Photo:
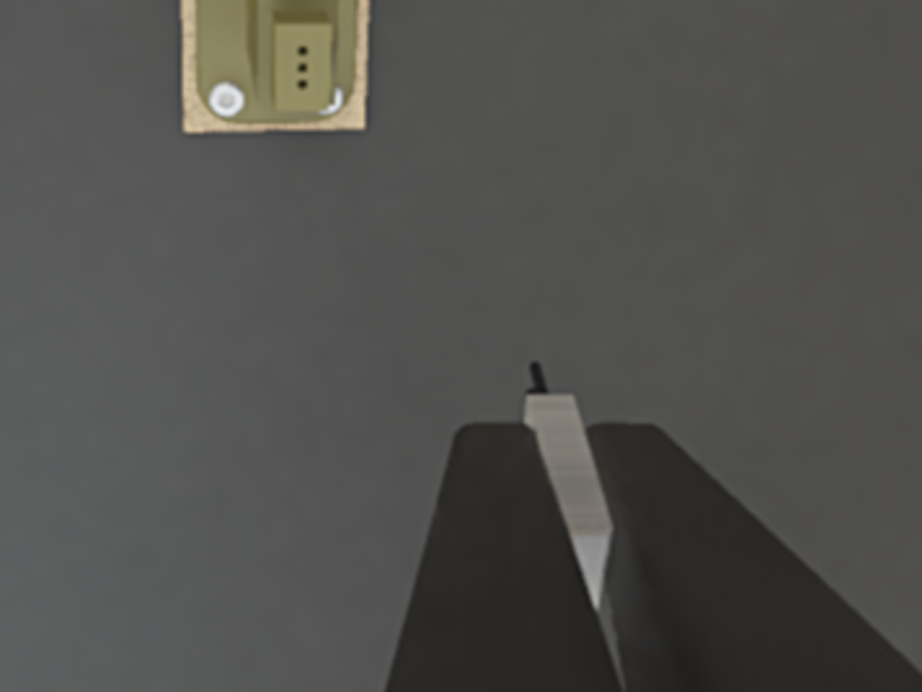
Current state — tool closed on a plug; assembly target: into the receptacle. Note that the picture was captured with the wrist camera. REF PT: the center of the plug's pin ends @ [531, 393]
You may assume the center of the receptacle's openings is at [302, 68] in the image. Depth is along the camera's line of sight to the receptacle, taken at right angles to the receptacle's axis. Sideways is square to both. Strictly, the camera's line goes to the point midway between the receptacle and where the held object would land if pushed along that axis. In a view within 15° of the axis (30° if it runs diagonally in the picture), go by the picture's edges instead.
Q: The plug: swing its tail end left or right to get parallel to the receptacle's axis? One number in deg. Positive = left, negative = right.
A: -6
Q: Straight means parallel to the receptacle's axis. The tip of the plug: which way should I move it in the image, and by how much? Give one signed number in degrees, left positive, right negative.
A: 6°
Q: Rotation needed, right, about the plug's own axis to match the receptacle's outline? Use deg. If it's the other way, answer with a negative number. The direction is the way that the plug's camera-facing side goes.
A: 0
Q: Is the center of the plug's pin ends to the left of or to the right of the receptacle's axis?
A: right
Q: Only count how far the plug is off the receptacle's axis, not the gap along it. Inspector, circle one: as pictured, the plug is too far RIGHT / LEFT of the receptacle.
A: Right
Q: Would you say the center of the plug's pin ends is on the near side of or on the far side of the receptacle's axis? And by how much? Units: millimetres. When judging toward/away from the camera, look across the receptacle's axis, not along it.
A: 4.4 mm to the far side
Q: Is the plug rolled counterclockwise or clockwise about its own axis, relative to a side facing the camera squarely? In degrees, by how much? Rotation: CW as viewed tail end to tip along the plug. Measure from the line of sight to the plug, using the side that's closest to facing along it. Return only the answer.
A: 18 deg clockwise
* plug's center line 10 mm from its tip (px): [549, 462]
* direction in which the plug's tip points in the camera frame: [0.00, -0.41, 0.91]
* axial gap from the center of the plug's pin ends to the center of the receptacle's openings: 88.0 mm
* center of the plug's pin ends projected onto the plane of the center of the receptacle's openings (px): [374, 70]
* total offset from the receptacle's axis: 10.5 mm
